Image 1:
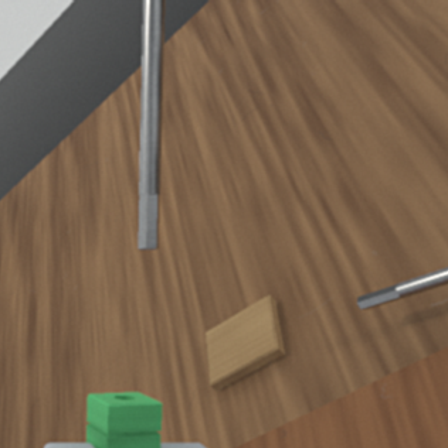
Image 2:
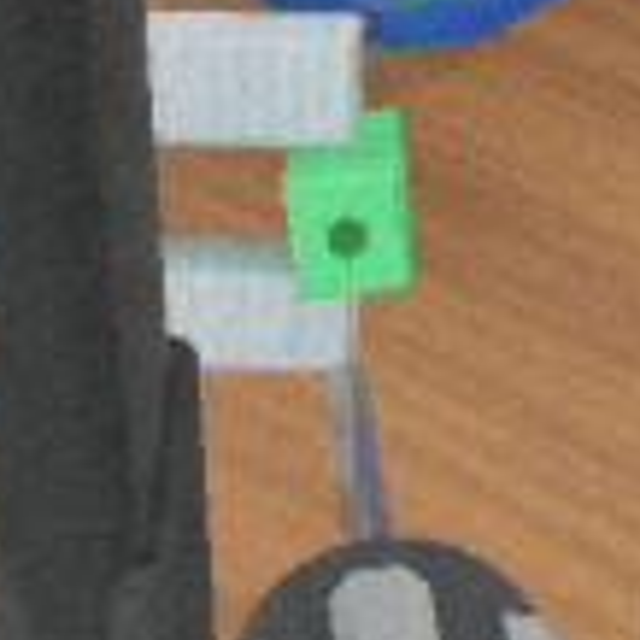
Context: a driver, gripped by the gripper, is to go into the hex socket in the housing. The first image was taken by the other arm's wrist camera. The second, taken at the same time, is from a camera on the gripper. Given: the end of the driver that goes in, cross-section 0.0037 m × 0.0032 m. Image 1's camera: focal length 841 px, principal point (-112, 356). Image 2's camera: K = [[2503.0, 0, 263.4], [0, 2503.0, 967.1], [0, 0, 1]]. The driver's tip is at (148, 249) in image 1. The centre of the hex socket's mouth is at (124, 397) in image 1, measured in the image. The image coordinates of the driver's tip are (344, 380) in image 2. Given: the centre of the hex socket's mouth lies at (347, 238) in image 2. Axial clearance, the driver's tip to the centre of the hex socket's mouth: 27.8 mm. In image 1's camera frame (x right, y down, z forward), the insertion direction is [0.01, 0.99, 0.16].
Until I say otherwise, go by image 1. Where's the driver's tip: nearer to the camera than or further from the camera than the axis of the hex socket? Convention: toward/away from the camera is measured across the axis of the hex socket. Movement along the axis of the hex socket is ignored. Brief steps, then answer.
Image 1: tip at (148, 249), hex socket at (124, 397)
Image 2: tip at (344, 380), hex socket at (347, 238)
Let g be the gap along the axis, d the offset away from image 1's camera, and s the offset to the right in image 1
s ≈ 3.2 mm
In image 1 it looks 27.5 mm out along the axis: 0.98 g + 0.2 d = 27.5
In image 2 it looks 0.8 mm across the axis (right is positive): 0.98 d - 0.22 s = 0.8
Solving: g = 27.7 mm, d = 1.5 mm
Final answer: Further
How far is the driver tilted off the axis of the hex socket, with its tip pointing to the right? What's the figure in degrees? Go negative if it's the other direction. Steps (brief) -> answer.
Tip at (148, 249)
30 mm back along its center line: (152, 83)
If it were straight, that would be at (155, 81)
The difference has a component of 3.0 px to the left
At about 5.83 px/mm, that's 3.0 / 5.83 = 0.5 mm
Its rear end leans asin(0.5 / 30) = 1° that way, so its tip points to the right
Final answer: 1
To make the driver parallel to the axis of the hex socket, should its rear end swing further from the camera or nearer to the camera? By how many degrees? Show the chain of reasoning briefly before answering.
Tip at (148, 249)
30 mm back along its center line: (152, 83)
If it were straight, that would be at (155, 81)
The difference has a component of 1.8 px further from the camera
At about 0.86 px/mm, that's 1.8 / 0.86 = 2.1 mm
Its rear end leans asin(2.1 / 30) = 4° that way, so its tip points nearer to the camera
Final answer: Nearer, 4°
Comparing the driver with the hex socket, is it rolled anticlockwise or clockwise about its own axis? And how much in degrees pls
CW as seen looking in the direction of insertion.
Unclear from this view: probably between 26° clockwise and 6° anticlockwise. I'd look again from closer, or from another side.
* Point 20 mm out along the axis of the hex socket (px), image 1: (128, 292)
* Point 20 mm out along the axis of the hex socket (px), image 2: (341, 307)
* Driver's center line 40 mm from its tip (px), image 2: (374, 580)
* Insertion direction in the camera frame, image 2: [0.05, -0.53, 0.85]
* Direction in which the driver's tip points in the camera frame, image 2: [-0.02, -0.53, 0.85]
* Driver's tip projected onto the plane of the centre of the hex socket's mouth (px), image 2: (352, 278)
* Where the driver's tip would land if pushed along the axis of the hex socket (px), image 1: (142, 397)
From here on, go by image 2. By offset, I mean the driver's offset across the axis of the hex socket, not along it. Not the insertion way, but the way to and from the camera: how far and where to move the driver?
3.5 mm closer to the camera
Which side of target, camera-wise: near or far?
Far.
